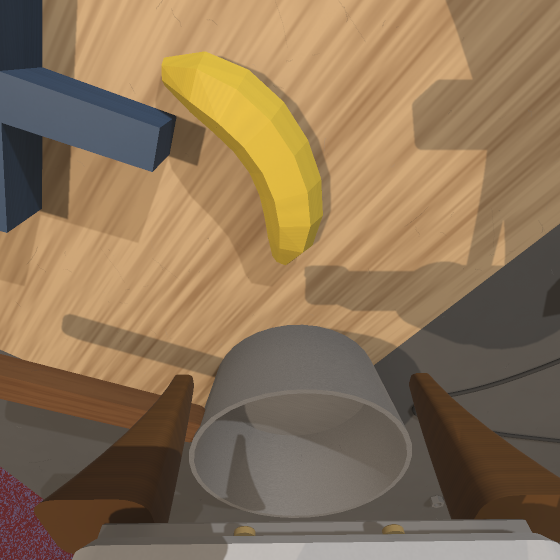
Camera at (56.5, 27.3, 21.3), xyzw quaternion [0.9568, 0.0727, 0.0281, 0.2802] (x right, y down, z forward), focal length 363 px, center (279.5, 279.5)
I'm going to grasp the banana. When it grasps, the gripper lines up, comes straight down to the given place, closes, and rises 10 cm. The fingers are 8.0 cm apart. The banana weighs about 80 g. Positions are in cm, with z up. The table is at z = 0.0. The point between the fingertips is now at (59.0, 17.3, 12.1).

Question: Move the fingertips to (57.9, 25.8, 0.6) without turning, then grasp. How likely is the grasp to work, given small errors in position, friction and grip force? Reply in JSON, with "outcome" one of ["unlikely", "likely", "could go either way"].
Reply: {"outcome": "unlikely"}
